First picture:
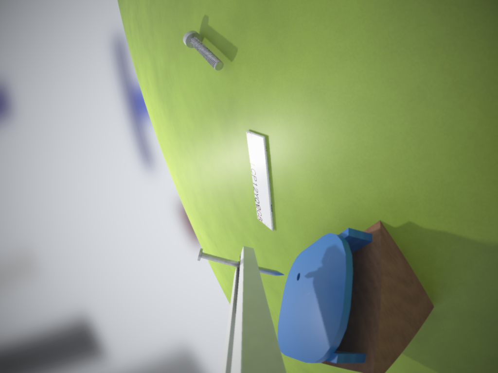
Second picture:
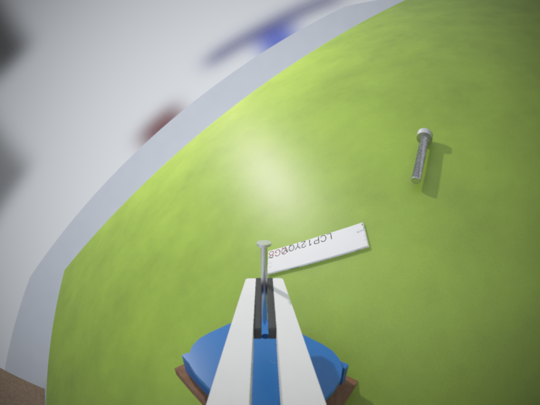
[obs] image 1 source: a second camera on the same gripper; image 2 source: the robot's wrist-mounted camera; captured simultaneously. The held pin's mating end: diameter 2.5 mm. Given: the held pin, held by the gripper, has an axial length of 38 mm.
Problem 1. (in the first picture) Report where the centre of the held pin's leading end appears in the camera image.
[284, 274]
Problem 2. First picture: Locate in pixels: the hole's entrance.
[298, 276]
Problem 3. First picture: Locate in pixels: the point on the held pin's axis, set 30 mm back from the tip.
[218, 259]
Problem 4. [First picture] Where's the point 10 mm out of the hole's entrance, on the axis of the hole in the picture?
[277, 272]
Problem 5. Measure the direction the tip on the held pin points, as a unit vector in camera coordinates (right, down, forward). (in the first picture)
[0.96, 0.27, 0.08]
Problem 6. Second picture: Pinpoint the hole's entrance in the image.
[265, 336]
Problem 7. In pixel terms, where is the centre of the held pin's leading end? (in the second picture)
[264, 324]
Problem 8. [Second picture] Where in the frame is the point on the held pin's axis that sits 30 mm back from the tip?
[264, 263]
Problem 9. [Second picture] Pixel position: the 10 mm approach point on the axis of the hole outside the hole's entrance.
[265, 318]
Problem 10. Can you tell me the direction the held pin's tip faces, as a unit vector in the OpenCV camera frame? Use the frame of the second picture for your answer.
[0.00, 0.98, 0.20]
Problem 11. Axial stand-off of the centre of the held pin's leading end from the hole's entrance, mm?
7 mm
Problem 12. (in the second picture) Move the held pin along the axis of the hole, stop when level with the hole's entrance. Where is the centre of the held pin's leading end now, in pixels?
[264, 337]
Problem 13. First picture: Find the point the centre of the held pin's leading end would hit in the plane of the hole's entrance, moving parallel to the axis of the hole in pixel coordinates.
[298, 277]
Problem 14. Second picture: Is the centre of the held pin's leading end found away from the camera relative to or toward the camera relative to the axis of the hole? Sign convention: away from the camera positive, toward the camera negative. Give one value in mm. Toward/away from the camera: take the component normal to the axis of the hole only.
-1
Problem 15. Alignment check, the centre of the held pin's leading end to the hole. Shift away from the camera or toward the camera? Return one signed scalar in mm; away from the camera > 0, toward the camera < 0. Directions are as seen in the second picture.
1
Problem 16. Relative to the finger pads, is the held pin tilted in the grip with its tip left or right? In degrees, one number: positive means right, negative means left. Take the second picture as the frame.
0.0
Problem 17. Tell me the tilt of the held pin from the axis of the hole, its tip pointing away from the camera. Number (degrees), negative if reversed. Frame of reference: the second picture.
1.6
